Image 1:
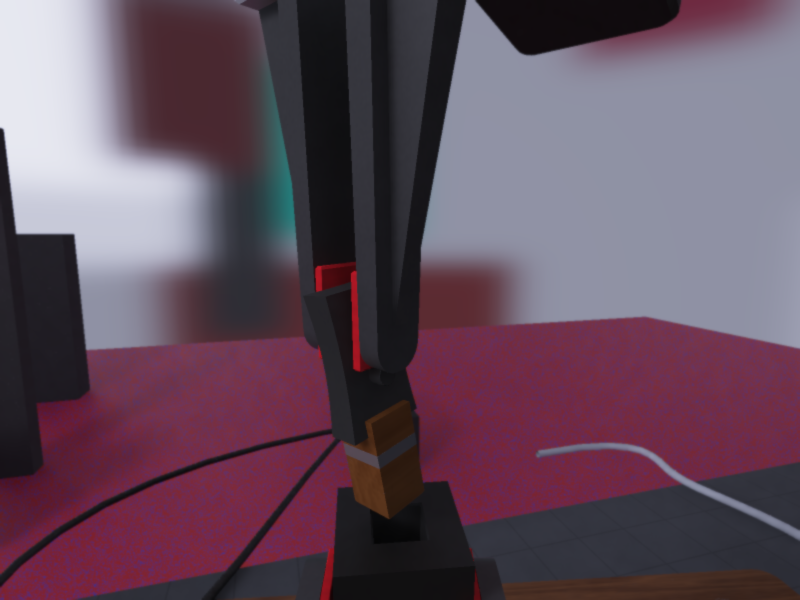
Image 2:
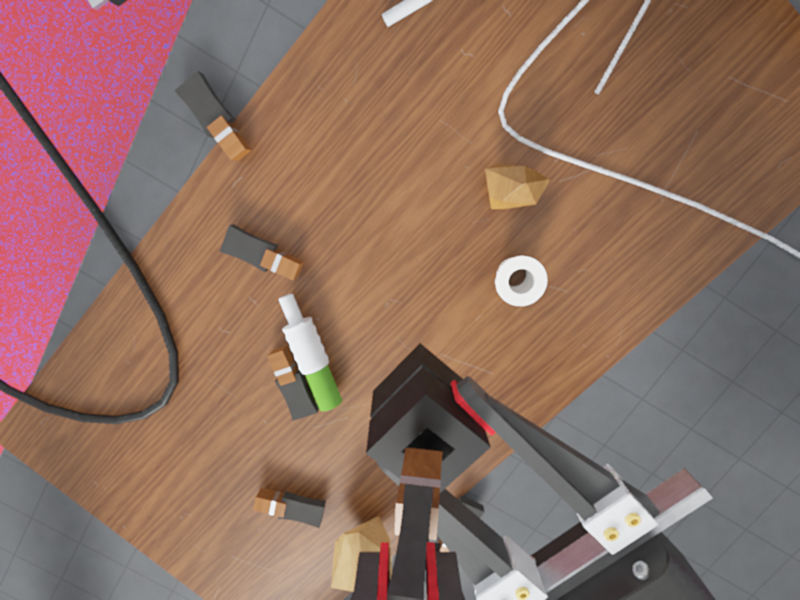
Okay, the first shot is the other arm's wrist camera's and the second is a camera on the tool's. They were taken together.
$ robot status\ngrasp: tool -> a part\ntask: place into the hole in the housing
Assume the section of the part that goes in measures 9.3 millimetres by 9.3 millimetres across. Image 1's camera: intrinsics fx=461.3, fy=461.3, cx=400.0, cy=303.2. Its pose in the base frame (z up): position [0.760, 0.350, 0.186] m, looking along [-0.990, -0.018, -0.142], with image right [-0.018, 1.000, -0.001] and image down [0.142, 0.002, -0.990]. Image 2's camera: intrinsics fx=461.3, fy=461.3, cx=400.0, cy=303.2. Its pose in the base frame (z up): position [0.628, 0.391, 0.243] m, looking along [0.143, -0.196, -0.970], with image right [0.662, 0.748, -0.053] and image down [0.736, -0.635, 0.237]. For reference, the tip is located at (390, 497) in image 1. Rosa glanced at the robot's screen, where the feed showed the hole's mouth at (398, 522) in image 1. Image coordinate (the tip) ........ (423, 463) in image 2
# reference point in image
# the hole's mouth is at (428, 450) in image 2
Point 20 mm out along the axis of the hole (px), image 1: (397, 425)
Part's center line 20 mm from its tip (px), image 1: (371, 398)
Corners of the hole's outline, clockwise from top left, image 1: (371, 506), (420, 503), (427, 538), (373, 542)
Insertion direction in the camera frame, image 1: [0.00, 0.97, 0.23]
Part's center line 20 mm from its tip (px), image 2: (415, 527)
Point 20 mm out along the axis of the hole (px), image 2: (433, 504)
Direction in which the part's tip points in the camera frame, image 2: [0.13, -0.38, 0.92]
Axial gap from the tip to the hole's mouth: 4.8 mm
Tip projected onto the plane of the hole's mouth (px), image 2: (422, 451)
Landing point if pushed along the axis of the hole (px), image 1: (390, 519)
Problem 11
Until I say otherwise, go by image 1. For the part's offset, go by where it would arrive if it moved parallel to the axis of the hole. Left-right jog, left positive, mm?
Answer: -1.5 mm
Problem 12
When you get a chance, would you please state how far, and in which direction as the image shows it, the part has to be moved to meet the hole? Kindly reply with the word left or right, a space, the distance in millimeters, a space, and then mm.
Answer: right 1.5 mm
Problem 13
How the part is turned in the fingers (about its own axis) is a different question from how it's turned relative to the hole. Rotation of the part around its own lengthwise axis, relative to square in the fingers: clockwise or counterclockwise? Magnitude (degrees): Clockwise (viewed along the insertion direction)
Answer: Clockwise, 2°
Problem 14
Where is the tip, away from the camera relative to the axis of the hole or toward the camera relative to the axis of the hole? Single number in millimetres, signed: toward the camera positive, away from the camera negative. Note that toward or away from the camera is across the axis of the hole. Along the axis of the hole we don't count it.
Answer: -0.8
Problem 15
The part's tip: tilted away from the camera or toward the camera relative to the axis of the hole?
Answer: Toward
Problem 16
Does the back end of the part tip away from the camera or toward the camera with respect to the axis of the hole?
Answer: Away
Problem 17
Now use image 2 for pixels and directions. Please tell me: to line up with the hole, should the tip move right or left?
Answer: Right
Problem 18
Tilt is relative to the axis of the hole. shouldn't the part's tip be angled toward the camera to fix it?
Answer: no
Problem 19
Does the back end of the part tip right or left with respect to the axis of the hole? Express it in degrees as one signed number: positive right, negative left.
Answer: -8
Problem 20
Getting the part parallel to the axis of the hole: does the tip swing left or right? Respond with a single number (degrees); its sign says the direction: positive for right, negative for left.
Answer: -8
